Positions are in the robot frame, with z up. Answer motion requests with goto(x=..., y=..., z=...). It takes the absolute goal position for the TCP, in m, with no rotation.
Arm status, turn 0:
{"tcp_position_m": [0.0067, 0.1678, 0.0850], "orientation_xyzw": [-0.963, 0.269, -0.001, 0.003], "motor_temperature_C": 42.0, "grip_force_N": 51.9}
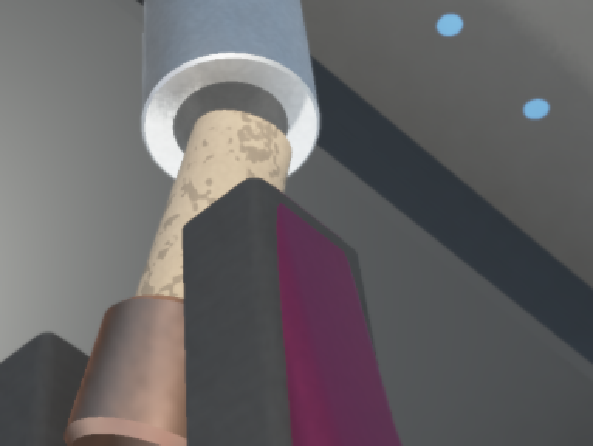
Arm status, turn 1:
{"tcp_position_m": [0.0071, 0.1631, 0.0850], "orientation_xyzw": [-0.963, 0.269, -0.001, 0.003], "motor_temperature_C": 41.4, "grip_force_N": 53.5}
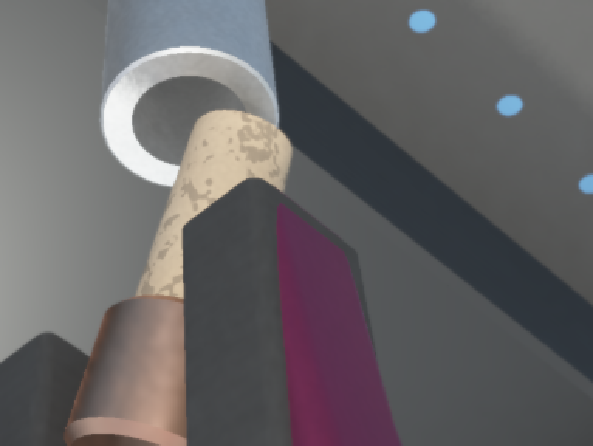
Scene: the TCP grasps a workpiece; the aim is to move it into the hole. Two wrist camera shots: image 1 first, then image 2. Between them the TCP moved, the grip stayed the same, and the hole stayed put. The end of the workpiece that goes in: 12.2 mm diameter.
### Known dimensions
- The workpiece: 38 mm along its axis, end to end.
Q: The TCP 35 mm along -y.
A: goto(x=0.0071, y=0.1281, z=0.0850)
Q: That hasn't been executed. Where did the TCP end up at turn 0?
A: [0.0067, 0.1678, 0.0850]
